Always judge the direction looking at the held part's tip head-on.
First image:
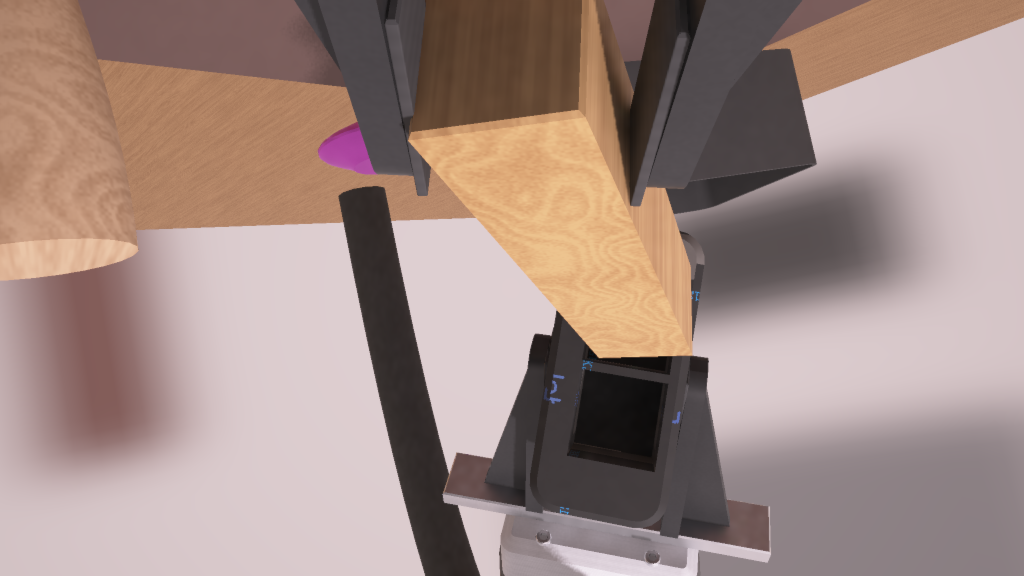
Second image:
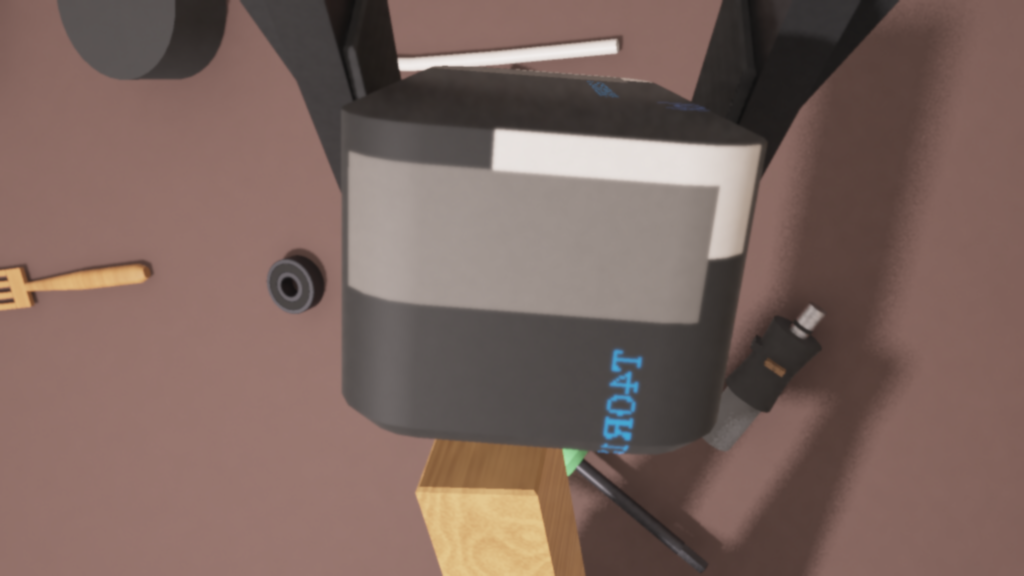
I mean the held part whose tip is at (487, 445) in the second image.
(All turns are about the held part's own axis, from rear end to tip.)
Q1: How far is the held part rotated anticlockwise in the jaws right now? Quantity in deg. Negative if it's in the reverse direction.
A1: 0
